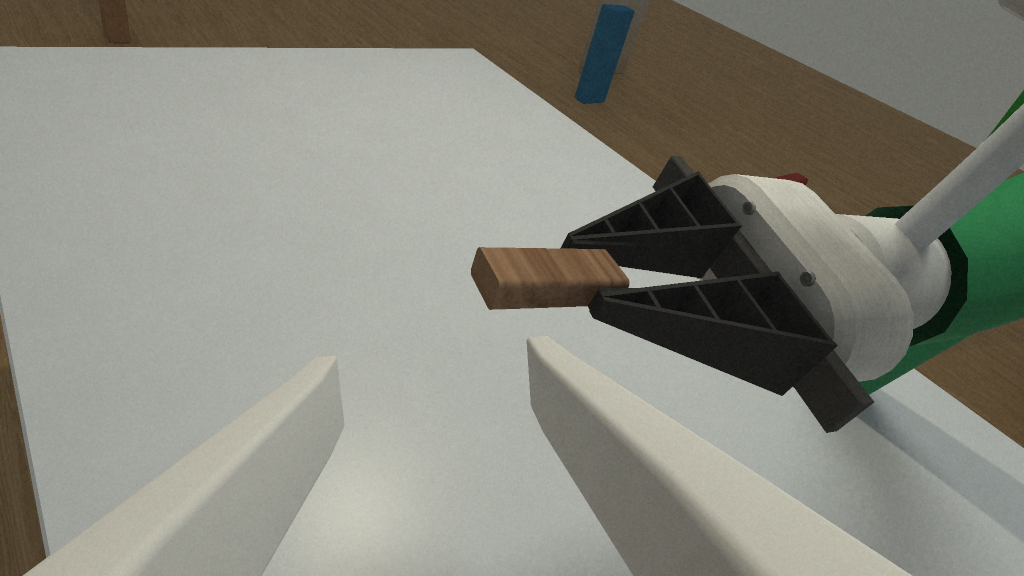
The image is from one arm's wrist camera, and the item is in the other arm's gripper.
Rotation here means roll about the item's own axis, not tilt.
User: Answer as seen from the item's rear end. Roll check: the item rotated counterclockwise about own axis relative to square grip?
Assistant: no
